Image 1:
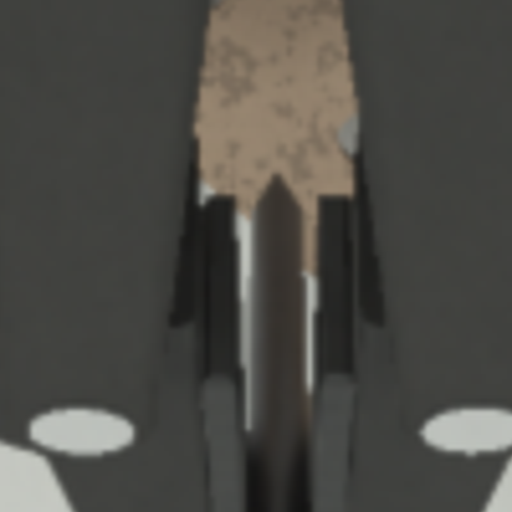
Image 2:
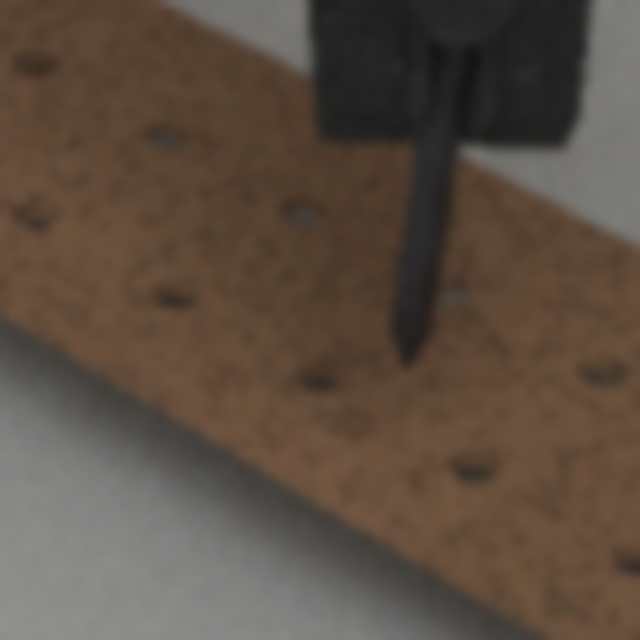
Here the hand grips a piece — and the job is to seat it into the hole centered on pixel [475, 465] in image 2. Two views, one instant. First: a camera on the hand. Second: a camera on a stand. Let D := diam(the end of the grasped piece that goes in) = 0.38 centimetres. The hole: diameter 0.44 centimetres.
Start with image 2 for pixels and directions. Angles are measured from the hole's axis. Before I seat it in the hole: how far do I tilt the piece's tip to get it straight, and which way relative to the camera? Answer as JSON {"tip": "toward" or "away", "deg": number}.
{"tip": "toward", "deg": 12}
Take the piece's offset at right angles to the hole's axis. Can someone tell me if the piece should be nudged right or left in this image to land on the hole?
It should be nudged right.
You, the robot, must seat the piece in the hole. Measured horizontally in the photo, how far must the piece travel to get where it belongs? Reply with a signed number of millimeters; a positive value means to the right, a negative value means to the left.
+6.4 mm
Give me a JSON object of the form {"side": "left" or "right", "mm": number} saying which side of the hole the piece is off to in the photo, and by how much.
{"side": "left", "mm": 6.4}
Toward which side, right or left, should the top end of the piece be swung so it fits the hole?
left
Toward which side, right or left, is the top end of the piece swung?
right
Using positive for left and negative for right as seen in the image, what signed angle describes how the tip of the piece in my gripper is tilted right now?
4°
